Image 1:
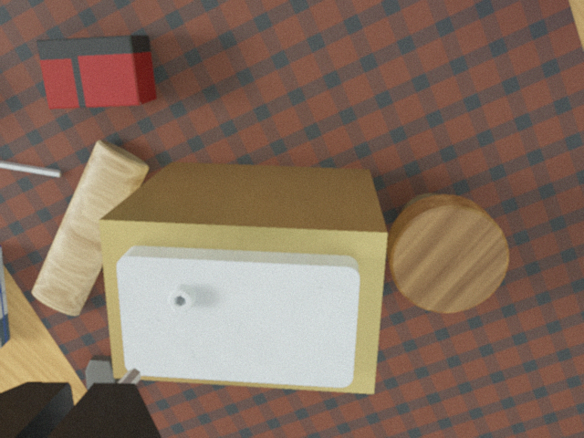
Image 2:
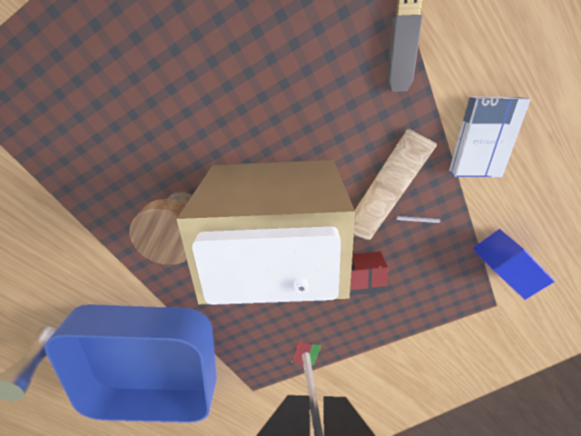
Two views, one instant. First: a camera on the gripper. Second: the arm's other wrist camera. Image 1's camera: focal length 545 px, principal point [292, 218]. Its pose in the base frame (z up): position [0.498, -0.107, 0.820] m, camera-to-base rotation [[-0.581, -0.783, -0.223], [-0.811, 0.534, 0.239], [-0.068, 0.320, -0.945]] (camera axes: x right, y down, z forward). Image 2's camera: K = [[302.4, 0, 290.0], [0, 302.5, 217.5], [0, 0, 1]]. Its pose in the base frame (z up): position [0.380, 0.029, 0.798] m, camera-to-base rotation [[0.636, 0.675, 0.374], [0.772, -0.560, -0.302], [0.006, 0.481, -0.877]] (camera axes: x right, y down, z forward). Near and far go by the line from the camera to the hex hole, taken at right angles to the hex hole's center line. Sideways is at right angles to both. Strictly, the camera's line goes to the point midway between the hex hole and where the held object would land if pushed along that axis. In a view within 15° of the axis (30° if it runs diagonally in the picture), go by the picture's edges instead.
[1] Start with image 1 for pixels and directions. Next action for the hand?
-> Tilt the held driver bit's tail end 7° to the right, pivoting on its tip. Move the held driver bit 0.09 cm to the right and 0.06 cm away from the viewer. Then slide it straight in.
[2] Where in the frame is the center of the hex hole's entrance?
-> [180, 301]
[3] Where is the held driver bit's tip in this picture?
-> [135, 373]
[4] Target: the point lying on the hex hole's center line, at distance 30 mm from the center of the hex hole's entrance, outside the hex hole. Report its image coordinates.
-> [146, 361]
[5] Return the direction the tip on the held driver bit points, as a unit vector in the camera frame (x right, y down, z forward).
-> [0.16, -0.24, 0.96]
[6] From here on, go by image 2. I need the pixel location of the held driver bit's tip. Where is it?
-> [305, 354]
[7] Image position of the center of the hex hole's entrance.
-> [301, 289]
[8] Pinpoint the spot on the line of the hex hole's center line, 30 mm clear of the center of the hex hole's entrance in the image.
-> [303, 339]
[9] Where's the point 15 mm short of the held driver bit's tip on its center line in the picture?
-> [311, 393]
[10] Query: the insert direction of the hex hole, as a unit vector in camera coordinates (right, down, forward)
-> [-0.01, -0.48, 0.88]
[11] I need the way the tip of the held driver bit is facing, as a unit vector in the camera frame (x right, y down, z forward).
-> [-0.10, -0.54, 0.83]
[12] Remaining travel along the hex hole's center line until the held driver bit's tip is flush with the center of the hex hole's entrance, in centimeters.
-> 3.62 cm
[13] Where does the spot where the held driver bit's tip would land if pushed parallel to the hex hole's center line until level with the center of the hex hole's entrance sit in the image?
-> [302, 290]
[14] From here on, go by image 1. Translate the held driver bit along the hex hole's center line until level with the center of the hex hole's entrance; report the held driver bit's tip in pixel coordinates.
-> [178, 298]
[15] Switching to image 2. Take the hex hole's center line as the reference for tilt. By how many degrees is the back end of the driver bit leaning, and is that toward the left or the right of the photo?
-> 5°, toward the right.
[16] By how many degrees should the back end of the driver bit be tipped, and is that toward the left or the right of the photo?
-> 5°, toward the left.
